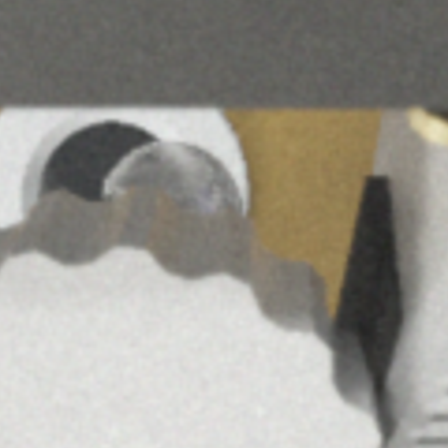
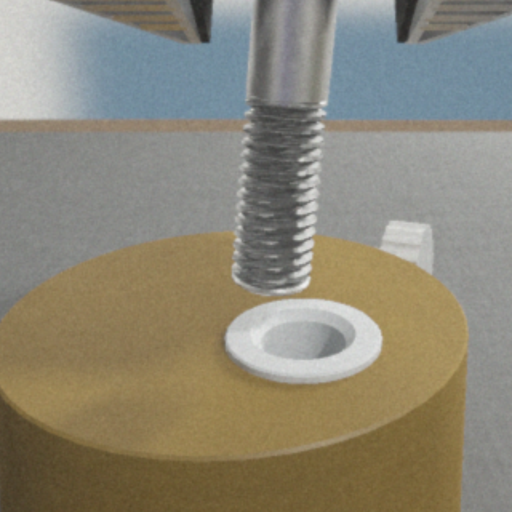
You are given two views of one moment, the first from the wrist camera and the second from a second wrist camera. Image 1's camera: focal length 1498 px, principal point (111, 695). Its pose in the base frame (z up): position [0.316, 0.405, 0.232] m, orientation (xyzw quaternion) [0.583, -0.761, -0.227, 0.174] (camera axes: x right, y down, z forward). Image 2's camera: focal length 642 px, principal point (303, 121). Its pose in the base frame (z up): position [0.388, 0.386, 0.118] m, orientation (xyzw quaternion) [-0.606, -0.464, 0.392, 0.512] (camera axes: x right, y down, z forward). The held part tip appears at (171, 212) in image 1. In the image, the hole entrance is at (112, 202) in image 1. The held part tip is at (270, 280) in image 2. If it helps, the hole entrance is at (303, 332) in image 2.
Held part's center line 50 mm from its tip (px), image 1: (134, 385)
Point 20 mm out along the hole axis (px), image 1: (112, 254)
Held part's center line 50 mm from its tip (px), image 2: (293, 25)
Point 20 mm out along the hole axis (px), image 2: (303, 238)
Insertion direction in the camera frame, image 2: [0.00, 0.99, 0.17]
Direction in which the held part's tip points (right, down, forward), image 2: [-0.09, 0.98, 0.16]
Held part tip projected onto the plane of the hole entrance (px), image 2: (270, 337)
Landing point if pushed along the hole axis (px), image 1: (168, 182)
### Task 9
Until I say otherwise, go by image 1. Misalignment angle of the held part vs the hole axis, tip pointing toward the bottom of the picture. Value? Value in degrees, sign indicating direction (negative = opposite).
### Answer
0
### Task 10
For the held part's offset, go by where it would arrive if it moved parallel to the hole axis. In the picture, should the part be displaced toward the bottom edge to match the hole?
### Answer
Yes
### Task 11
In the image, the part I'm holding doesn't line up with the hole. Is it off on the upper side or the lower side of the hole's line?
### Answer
upper
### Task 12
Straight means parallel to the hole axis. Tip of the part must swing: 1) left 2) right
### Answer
1
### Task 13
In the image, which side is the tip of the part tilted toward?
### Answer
Right
